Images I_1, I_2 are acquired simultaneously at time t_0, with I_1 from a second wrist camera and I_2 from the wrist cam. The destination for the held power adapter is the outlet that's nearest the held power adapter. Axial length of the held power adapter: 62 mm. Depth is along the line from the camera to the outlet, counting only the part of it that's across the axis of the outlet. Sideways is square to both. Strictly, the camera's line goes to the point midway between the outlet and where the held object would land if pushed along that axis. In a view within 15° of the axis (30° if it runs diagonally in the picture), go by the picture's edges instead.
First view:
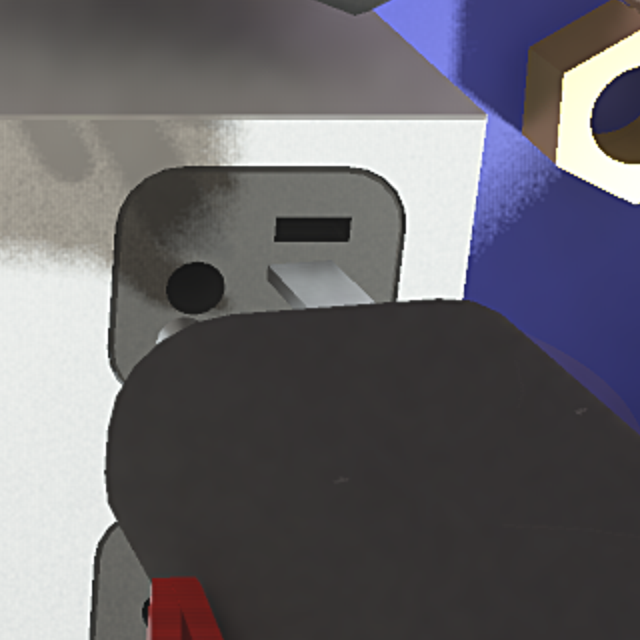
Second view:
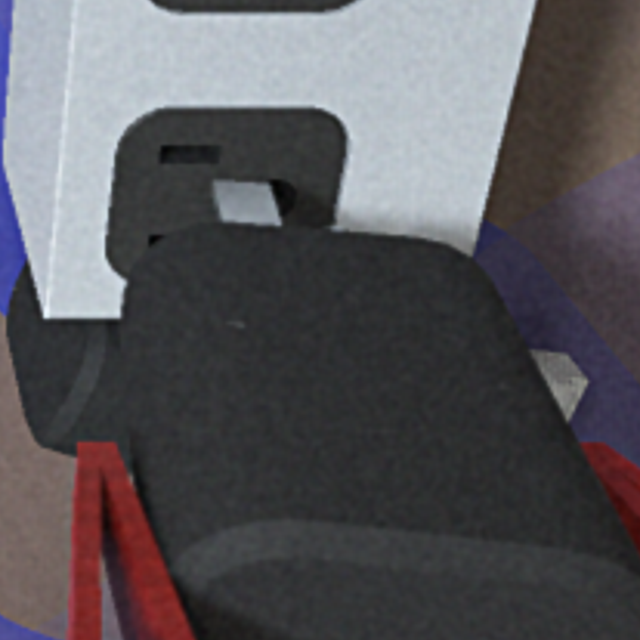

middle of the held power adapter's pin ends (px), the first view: (239, 332)
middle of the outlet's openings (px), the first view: (254, 288)
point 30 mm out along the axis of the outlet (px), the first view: (346, 450)
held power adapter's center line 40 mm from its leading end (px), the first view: (457, 598)
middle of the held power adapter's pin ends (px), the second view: (277, 236)
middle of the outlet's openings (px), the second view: (225, 199)
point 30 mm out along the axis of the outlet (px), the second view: (307, 355)
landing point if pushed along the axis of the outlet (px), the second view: (255, 197)
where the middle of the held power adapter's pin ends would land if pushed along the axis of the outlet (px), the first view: (218, 291)
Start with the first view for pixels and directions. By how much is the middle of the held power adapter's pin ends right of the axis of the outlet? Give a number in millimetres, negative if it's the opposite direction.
-3.3
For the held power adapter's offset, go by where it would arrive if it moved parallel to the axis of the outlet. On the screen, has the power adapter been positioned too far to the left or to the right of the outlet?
It has been positioned too far to the left.
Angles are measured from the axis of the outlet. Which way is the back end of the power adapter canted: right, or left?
It's canted right.
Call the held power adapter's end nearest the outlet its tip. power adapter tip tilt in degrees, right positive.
-7
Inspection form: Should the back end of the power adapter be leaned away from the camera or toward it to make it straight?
The back end should be leaned 5° toward the camera.
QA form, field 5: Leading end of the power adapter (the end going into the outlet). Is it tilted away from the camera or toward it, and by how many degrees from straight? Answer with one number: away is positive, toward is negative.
-5°
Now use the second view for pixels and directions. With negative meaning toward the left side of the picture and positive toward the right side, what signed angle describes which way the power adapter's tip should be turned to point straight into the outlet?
-7°
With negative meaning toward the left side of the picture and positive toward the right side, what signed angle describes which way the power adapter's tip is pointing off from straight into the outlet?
+7°
